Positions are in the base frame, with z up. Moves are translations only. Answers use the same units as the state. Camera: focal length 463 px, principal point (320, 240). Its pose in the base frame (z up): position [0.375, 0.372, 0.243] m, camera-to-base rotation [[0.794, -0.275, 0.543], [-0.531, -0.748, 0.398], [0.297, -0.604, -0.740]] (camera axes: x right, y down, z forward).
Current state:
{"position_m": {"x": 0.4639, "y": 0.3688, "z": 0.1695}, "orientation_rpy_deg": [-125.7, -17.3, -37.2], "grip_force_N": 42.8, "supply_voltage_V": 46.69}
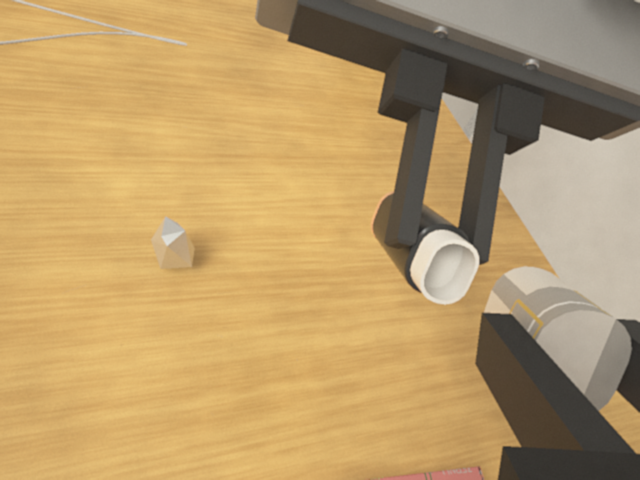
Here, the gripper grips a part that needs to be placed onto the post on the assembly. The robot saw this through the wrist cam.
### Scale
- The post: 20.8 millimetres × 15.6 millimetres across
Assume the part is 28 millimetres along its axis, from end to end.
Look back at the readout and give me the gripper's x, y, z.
{"x": 0.4639, "y": 0.3688, "z": 0.1695}

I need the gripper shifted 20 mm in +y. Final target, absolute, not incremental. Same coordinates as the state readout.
{"x": 0.4639, "y": 0.3888, "z": 0.1695}

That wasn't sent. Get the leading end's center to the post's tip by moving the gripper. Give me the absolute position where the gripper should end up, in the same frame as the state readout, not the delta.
{"x": 0.4684, "y": 0.3902, "z": 0.1545}
